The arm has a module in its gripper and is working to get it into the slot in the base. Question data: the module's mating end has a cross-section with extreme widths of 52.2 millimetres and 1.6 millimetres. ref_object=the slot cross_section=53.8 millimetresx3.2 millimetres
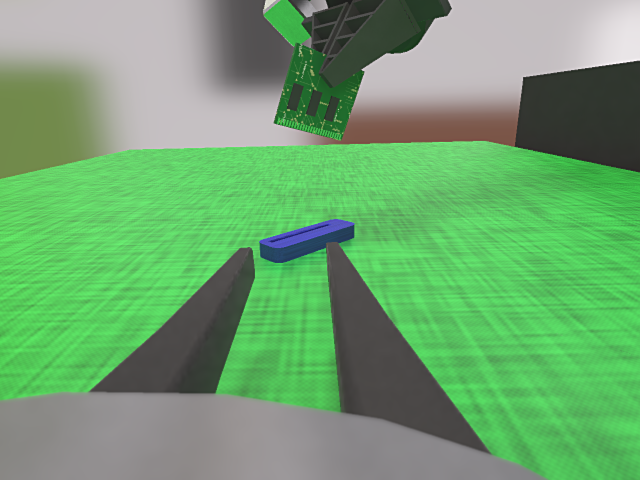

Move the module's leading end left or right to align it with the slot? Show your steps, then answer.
Leading end at [309, 132], slot at [301, 232]
Gap along the axis ≈ 66.0 mm
Pushed straight in, it lands at [312, 235]
Its miss has a component of 10.7 px right
Scale that way ≈ 1.49 px/mm
Offset = 10.7 / 1.49 = 7.2 mm
=> Left

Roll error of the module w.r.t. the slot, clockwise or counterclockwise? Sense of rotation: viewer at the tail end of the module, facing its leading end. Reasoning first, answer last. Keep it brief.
Across its leading end, its midline runs from [274, 123] to [339, 140]
Matched to the slot, that would run from [278, 125] to [336, 138]
So it's rolled about 8° clockwise
=> Clockwise

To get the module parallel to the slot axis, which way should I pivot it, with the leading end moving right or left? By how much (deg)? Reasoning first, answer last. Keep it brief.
Leading end at [309, 132]
20 mm back along its center line: [319, 99]
If it were straight, that would be at [308, 98]
The difference has a component of 11.1 px right
At about 1.67 px/mm, that's 11.1 / 1.67 = 6.6 mm
Its tail end leans asin(6.6 / 20) = 19° that way, so its leading end points left
=> Right, 19°

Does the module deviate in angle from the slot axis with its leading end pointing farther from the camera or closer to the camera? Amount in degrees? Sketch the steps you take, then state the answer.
If it were straight, the module would be seen about 87° from end-on
It's seen about 84° from end-on
Its tail end leans 87 - 84 = 3° closer to the camera, so its leading end points farther from the camera
=> Farther, 3°

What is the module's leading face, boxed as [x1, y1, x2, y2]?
[274, 123, 340, 140]

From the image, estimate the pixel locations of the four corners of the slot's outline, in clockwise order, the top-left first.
[268, 241], [327, 223], [330, 224], [272, 242]

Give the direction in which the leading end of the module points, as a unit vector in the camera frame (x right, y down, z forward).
[-0.31, 0.89, 0.33]
